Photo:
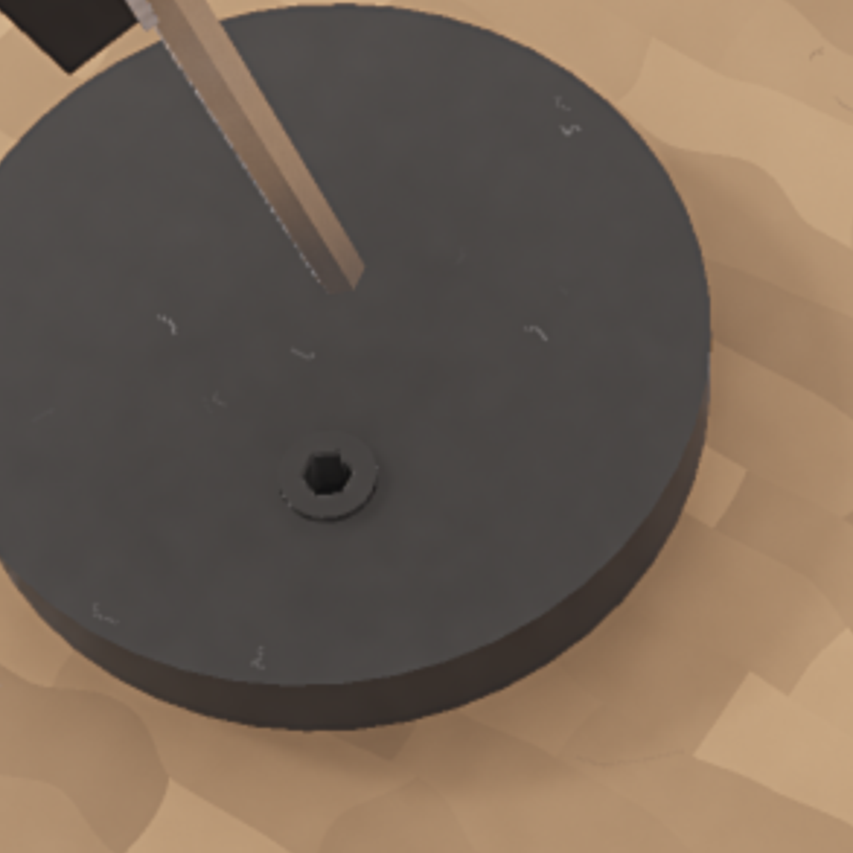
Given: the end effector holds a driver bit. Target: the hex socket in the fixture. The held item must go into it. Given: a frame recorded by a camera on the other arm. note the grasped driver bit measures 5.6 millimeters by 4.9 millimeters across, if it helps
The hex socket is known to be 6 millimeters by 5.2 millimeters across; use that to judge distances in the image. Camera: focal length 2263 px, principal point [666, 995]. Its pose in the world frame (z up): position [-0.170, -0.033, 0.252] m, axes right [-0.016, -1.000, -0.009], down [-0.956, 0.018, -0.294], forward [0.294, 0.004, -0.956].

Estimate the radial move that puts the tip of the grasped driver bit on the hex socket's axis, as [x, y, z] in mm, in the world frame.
[-6.3, 5.9, 0.0]

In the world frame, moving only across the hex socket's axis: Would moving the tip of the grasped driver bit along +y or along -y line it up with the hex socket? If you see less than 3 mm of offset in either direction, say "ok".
+y

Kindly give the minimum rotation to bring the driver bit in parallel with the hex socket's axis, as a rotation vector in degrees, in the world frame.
[9, 6, 0]

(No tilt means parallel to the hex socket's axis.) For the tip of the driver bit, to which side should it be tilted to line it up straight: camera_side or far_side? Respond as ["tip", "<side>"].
["tip", "camera_side"]

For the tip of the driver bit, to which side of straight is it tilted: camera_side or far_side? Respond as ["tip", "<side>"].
["tip", "far_side"]

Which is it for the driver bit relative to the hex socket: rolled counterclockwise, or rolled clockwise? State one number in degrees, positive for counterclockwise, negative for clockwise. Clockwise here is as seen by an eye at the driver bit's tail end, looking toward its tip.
0.0

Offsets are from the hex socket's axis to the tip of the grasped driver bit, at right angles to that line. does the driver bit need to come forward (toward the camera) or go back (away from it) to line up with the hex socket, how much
forward, 4.6 mm

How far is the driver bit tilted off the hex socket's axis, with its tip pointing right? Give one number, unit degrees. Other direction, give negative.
+10.4

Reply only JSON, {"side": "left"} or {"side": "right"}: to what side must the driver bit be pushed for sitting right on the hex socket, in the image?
{"side": "left"}

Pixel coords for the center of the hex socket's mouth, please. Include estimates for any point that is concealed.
[327, 473]

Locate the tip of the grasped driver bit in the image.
[340, 272]

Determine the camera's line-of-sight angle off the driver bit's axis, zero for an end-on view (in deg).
33.1

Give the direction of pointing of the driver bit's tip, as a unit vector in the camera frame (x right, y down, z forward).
[0.17, 0.18, 0.97]

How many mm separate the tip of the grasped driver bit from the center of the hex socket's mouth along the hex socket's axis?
30.4 mm

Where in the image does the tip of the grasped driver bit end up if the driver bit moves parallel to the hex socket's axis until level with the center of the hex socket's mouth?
[378, 425]
